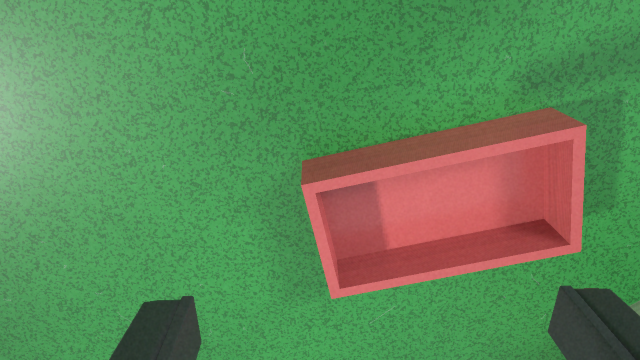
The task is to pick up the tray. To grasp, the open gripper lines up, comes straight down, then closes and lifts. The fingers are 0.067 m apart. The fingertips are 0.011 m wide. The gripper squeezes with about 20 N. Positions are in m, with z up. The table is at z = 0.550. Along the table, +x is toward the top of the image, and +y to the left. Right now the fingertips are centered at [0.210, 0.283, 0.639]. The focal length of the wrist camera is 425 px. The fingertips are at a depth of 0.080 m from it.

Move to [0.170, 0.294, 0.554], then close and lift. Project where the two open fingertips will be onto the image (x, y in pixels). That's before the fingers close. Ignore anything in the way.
[231, 246] and [394, 241]

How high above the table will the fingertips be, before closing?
0.004 m

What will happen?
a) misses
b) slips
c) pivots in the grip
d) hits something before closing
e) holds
d

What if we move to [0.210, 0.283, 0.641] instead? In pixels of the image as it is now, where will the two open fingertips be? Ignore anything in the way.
[196, 323] and [555, 313]

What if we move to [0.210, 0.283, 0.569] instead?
[248, 170] and [445, 166]

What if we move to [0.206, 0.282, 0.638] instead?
[209, 327] and [549, 317]

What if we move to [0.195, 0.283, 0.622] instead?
[223, 317] and [501, 309]
